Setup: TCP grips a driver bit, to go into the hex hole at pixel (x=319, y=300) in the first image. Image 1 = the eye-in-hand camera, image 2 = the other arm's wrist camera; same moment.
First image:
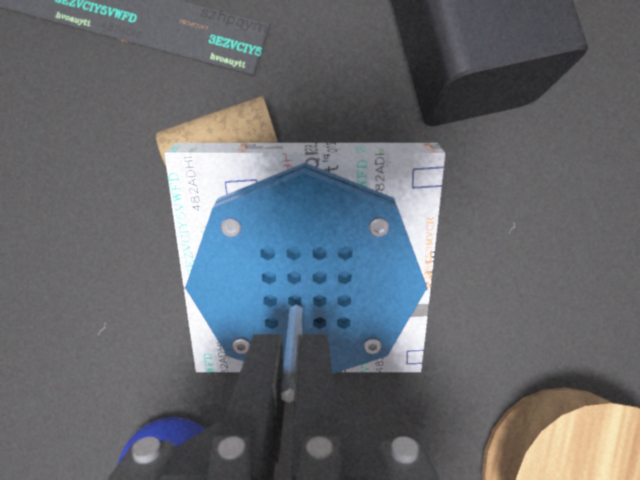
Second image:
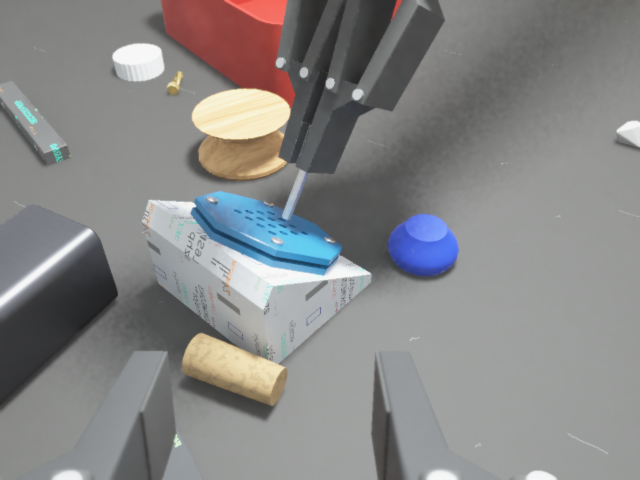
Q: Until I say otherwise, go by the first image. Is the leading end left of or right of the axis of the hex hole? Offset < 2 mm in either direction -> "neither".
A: Left
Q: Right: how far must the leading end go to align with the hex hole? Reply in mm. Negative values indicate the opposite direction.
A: +7.2
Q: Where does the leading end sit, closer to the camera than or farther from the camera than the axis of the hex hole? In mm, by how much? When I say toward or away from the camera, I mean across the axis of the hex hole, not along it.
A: Farther, 1.4 mm
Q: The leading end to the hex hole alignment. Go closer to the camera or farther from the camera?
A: Closer
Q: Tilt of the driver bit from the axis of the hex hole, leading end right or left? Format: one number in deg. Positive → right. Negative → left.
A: 0
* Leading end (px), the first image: (296, 310)
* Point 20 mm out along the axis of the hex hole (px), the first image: (319, 339)
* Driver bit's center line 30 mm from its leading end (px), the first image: (290, 375)
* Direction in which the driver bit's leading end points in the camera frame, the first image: [0.00, -0.43, 0.90]
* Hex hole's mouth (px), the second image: (271, 219)
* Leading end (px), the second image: (285, 218)
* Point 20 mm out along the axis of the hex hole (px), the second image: (285, 182)
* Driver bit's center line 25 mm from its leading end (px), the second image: (303, 172)
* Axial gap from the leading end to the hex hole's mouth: 3.8 mm
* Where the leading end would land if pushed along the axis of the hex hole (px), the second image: (283, 225)
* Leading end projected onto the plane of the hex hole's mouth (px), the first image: (296, 303)
